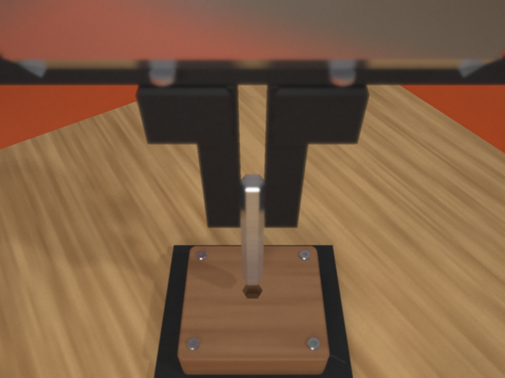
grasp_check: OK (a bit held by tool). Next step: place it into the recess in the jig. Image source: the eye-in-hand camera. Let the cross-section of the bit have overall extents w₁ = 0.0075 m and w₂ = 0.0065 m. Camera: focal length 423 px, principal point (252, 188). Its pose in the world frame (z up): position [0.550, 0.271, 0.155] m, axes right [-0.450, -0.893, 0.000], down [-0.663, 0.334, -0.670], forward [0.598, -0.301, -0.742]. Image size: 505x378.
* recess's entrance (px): (252, 290)
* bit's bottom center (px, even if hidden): (252, 277)
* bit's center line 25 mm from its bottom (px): (252, 239)
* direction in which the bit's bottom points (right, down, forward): [0.00, 0.67, 0.74]
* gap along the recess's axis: 10 mm
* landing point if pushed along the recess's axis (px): (252, 291)
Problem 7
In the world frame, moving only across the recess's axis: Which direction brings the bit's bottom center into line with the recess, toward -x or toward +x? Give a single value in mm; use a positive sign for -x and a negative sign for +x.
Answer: 0
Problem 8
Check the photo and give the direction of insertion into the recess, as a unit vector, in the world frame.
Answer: [0.00, 0.00, -1.00]
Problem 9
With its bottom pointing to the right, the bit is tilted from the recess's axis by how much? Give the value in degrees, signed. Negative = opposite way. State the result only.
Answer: 0
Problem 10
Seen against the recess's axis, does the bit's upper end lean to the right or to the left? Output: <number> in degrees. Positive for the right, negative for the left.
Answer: 0
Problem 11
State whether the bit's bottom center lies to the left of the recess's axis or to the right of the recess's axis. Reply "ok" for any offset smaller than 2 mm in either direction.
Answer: ok
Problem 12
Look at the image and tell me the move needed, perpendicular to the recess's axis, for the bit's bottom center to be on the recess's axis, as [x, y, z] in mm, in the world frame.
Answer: [0.2, -0.1, 0.0]
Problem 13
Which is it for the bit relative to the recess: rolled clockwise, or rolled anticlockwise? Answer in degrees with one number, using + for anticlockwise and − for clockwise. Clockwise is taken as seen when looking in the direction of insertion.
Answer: 0
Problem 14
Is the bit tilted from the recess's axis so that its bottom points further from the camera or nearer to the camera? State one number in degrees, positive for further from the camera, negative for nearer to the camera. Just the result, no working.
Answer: 0
